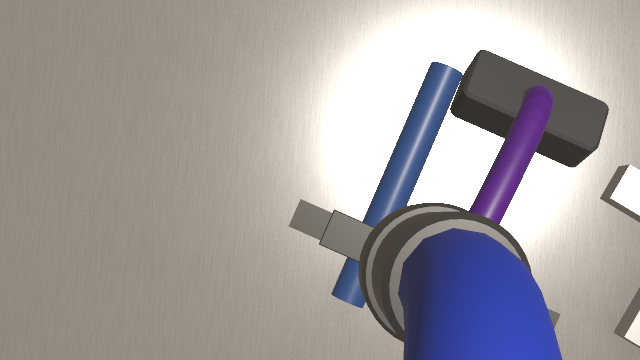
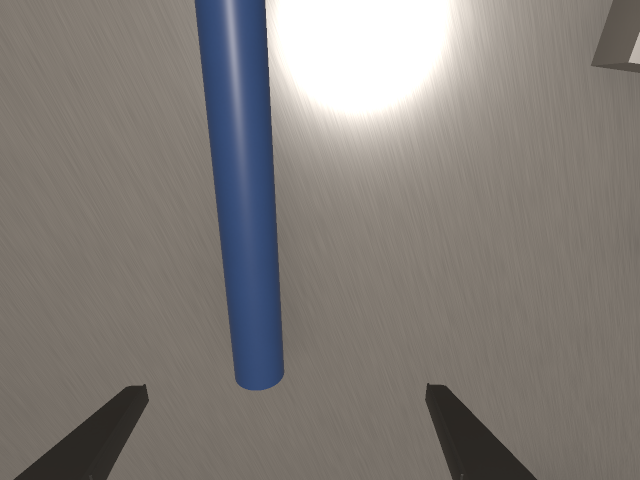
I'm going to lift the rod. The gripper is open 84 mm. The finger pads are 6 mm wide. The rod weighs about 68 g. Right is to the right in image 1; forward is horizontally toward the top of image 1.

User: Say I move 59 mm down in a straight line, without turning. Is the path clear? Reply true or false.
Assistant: true
